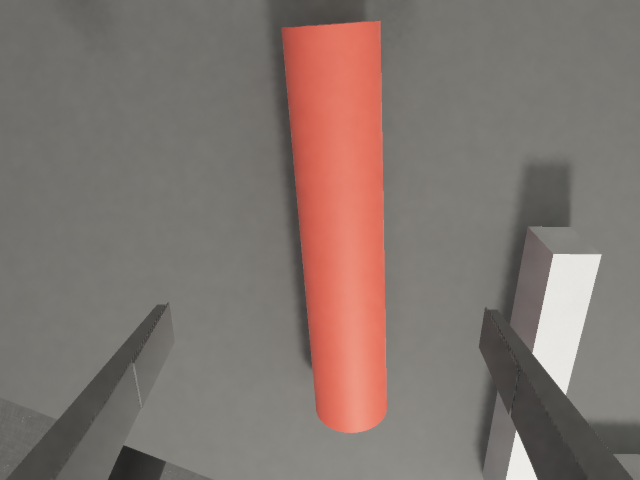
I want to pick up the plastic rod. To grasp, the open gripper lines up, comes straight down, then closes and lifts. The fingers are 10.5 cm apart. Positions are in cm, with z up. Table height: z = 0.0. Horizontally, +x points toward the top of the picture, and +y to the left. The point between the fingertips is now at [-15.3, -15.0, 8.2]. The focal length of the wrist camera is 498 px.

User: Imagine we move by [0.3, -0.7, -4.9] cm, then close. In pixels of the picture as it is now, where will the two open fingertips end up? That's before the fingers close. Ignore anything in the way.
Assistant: [221, 252] and [467, 255]

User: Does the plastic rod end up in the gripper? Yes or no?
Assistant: No

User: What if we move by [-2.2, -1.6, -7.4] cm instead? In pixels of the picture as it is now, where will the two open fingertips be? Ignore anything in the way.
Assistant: [253, 277] and [467, 280]

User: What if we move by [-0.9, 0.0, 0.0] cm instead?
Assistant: [175, 344] and [478, 349]

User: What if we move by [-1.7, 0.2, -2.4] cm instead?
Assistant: [189, 323] and [453, 328]

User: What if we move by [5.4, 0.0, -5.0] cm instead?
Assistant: [193, 134] and [464, 136]

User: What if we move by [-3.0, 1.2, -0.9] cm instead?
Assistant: [158, 375] and [432, 380]

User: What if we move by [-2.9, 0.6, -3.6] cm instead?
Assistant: [191, 333] and [435, 337]

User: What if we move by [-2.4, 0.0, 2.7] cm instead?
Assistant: [155, 436] and [495, 443]
